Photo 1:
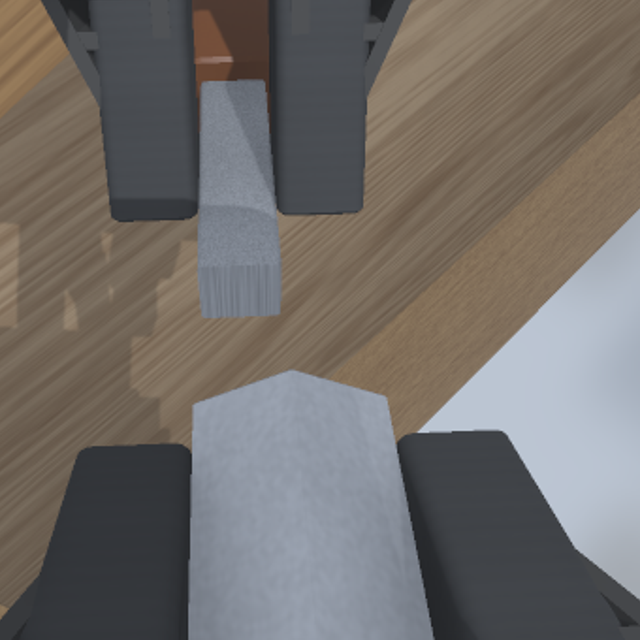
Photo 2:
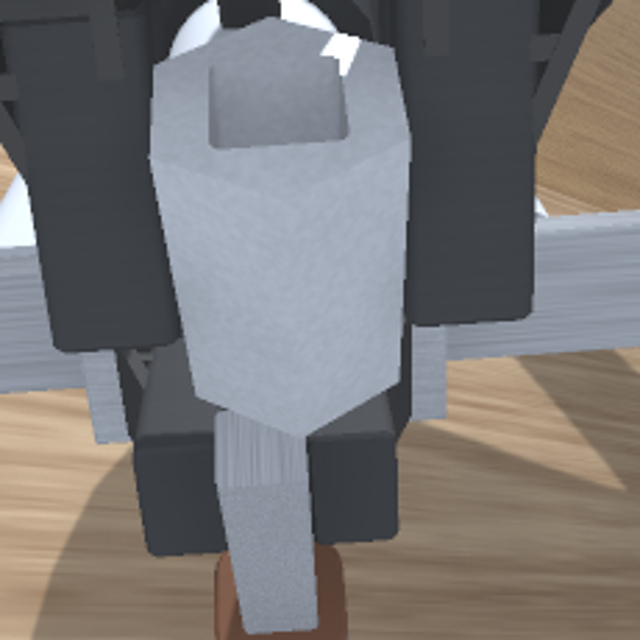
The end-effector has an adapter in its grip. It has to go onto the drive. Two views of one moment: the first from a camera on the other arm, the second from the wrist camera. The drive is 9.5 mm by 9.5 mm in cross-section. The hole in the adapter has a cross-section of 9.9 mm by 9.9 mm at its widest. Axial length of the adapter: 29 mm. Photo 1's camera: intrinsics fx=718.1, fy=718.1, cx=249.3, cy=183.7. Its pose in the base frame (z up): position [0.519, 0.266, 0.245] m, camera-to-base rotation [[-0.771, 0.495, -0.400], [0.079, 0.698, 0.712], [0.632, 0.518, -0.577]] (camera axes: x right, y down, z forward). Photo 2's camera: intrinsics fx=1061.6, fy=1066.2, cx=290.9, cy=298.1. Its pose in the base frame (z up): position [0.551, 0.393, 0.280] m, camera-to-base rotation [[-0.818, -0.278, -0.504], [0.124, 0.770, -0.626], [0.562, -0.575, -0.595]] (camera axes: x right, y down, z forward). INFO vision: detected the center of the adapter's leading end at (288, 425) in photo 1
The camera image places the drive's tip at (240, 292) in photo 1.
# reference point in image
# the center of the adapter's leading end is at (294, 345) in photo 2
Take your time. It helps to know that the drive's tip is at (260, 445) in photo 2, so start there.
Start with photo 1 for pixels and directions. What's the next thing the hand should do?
Shift the adapter 4.3 mm left. Then slide it straight on.
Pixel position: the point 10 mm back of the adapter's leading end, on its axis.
(297, 529)
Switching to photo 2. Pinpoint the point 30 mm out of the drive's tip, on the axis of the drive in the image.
(235, 247)
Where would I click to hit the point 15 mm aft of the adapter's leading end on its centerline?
(286, 231)
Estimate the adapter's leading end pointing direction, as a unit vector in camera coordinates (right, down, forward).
[0.05, 0.65, 0.75]
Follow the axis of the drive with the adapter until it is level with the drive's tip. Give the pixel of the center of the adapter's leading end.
(301, 444)
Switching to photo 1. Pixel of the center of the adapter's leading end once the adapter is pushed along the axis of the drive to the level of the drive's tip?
(277, 292)
